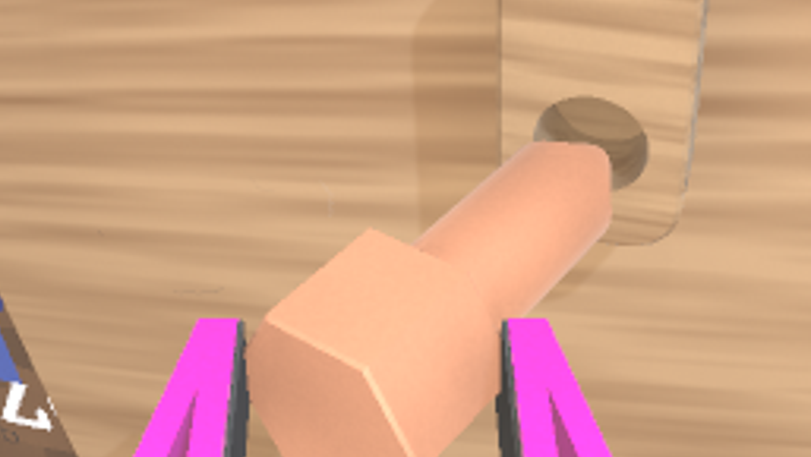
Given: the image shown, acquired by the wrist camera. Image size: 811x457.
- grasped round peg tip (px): (595, 159)
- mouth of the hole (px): (590, 145)
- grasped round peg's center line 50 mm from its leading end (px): (373, 369)
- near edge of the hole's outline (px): (604, 99)
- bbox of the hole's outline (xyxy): [533, 96, 649, 192]
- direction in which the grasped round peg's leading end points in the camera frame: [0.61, -0.49, 0.62]
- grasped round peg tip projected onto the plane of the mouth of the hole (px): (605, 125)
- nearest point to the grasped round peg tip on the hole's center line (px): (580, 180)

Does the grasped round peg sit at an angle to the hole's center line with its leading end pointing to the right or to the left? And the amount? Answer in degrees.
right, 19.7 deg

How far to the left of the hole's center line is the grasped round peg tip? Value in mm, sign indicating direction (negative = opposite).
-1.2

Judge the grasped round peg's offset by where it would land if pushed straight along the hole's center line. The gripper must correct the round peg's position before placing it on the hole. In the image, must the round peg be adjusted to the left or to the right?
To the left

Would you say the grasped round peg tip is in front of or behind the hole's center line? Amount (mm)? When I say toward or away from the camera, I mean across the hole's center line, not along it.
in front, 4.4 mm

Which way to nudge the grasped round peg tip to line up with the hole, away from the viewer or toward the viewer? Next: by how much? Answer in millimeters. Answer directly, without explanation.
away, 4.4 mm

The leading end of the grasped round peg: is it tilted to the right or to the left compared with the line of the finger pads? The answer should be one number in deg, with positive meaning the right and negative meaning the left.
37.8
